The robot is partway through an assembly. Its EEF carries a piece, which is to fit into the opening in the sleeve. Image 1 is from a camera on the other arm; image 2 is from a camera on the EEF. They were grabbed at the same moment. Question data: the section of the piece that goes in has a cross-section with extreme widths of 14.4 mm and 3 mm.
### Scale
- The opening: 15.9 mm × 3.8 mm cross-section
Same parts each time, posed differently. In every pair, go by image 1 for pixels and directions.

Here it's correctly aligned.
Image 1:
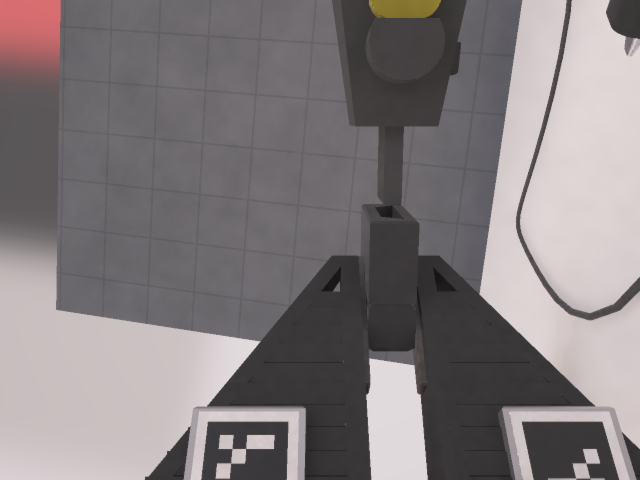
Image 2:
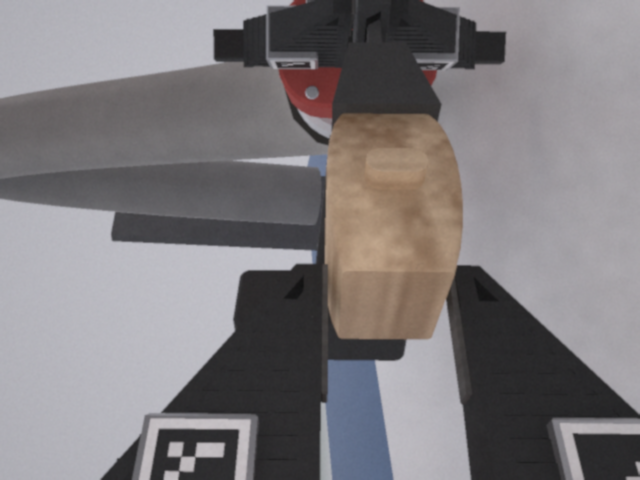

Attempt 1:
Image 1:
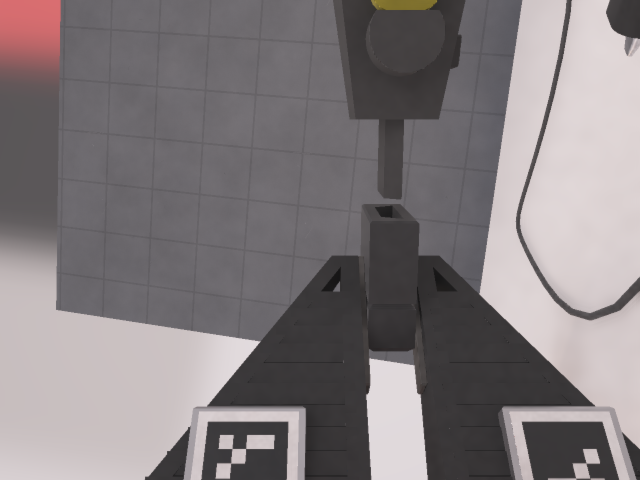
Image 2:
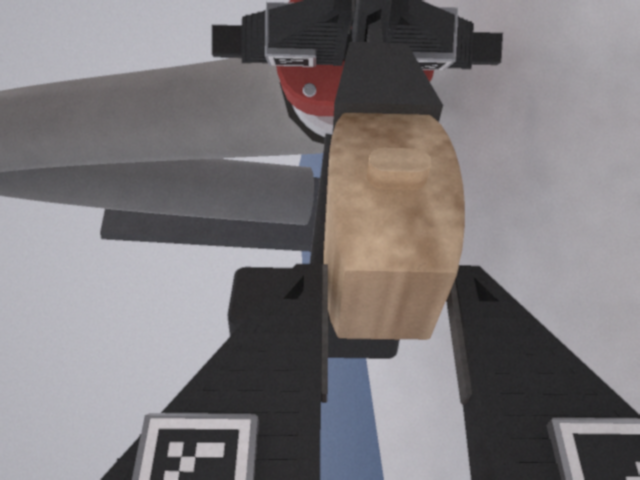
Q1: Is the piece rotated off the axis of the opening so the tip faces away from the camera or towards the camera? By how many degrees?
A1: 0 degrees

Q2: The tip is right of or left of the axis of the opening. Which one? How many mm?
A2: 0.0 mm

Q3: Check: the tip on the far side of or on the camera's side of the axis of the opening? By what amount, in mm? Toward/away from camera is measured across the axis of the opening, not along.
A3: camera's side, 0.1 mm
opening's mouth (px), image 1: [387, 211]

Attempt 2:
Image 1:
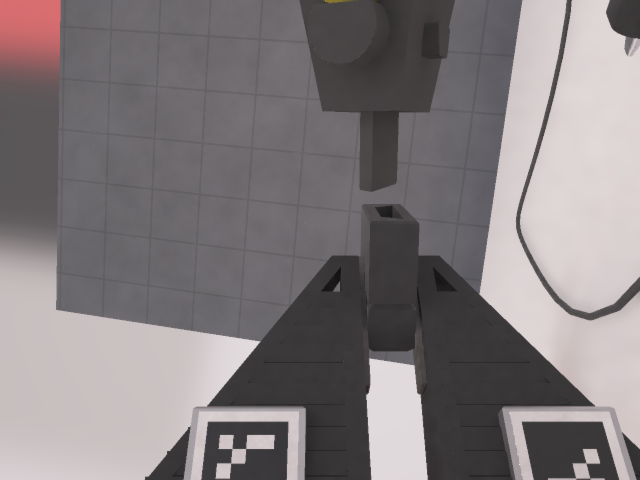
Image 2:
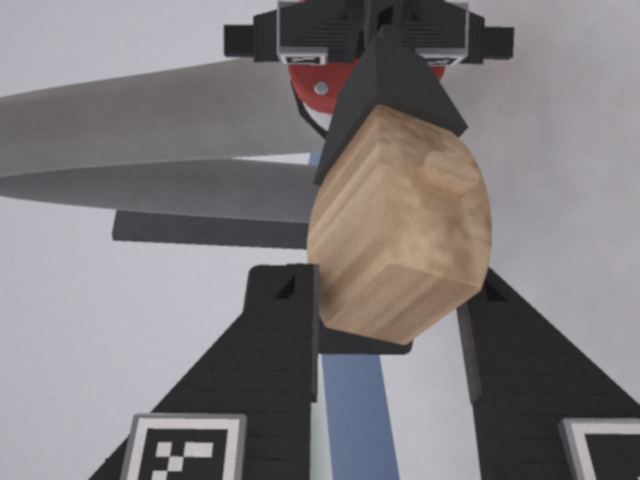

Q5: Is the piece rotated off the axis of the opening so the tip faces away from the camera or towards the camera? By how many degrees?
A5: 0 degrees

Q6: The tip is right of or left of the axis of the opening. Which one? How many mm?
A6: left, 2.0 mm

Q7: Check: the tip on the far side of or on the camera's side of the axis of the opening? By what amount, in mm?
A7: camera's side, 0.5 mm
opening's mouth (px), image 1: [387, 211]

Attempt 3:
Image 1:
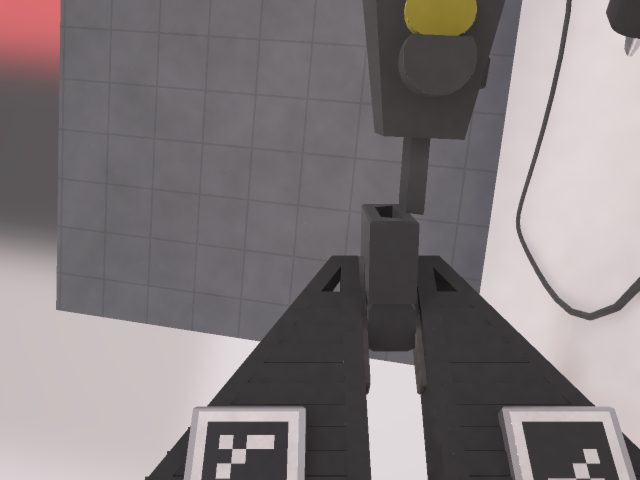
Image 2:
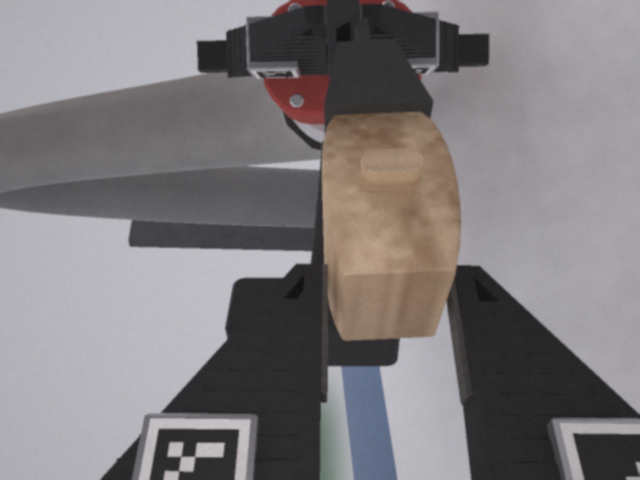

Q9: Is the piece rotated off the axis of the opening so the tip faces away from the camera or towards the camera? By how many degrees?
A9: 0 degrees

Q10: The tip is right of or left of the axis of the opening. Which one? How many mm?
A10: right, 4.1 mm

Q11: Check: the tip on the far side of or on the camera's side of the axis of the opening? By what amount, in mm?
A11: far side, 2.8 mm
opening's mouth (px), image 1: [387, 211]

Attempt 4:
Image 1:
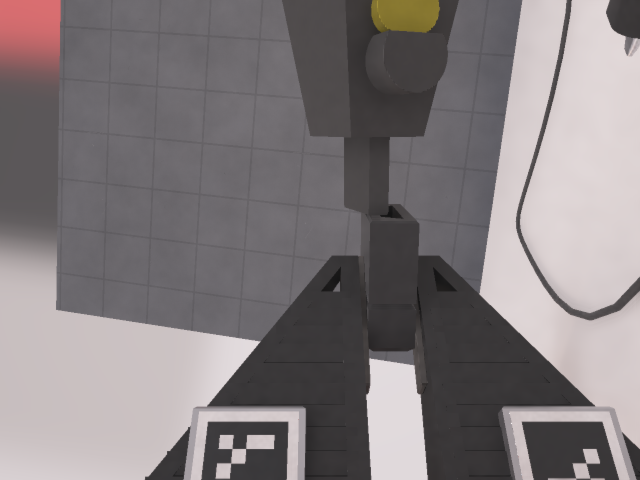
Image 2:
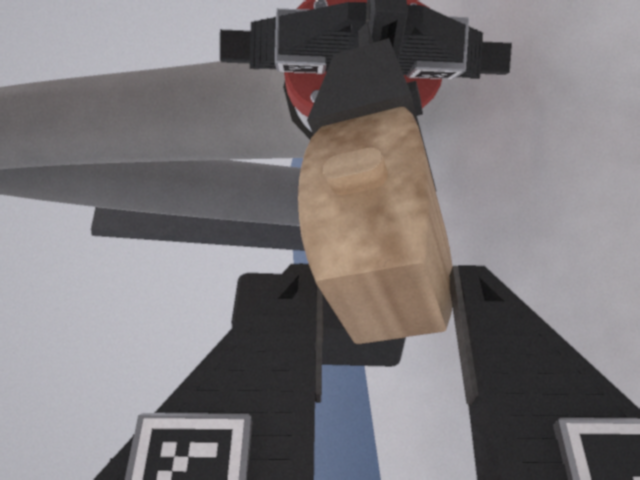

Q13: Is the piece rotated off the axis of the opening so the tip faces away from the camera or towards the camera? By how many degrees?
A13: towards, 1 degree

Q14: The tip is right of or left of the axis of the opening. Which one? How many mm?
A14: left, 4.6 mm
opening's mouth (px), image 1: [387, 211]
